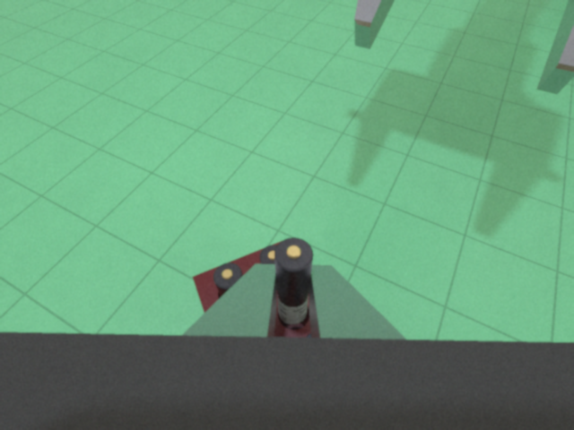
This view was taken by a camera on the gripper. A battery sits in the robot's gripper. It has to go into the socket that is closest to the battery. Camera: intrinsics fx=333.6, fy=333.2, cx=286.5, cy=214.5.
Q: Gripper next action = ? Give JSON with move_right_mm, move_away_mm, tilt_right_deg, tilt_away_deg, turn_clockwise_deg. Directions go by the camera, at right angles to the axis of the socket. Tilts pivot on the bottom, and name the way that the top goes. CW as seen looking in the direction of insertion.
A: {"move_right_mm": 0.5, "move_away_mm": 0.4, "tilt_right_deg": 0, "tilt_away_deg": 0, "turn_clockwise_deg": 0}
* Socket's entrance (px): (293, 313)
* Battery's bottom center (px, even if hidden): (292, 310)
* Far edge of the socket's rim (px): (294, 298)
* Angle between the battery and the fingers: 51.3°
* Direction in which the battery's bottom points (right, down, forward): [0.01, 0.58, 0.81]
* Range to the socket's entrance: 13.4 cm
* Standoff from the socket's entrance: 4.3 mm
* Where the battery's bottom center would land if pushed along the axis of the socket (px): (292, 314)
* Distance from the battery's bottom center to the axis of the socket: 0.6 mm
